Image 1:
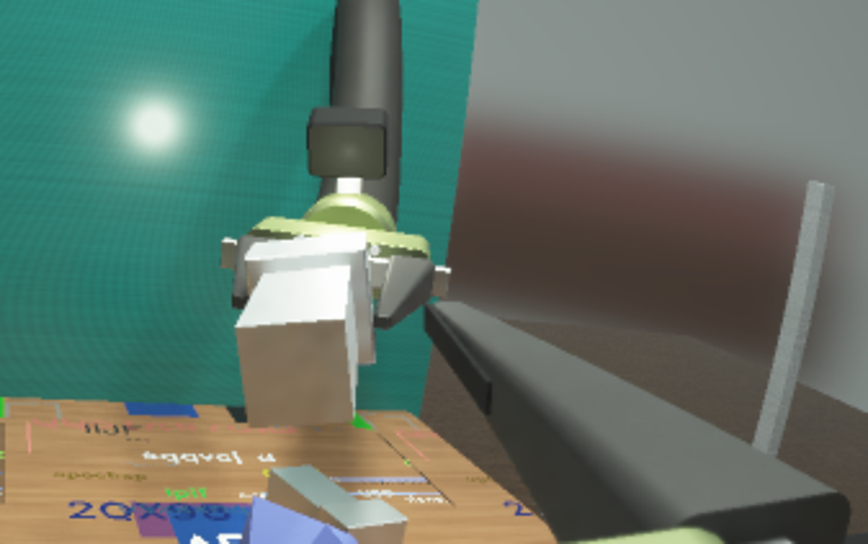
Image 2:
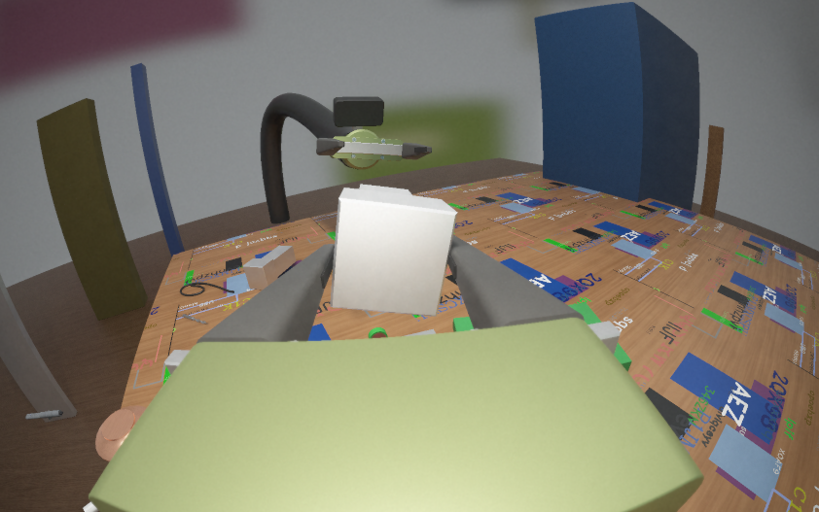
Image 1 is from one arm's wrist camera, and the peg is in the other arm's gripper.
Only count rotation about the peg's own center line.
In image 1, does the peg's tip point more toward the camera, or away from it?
Toward
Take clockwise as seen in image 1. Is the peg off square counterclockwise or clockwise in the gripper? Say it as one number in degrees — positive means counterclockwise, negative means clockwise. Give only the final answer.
12
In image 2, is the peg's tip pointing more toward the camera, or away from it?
Away
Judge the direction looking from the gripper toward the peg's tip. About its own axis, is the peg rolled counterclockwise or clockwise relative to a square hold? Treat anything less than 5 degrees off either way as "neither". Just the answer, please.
Clockwise
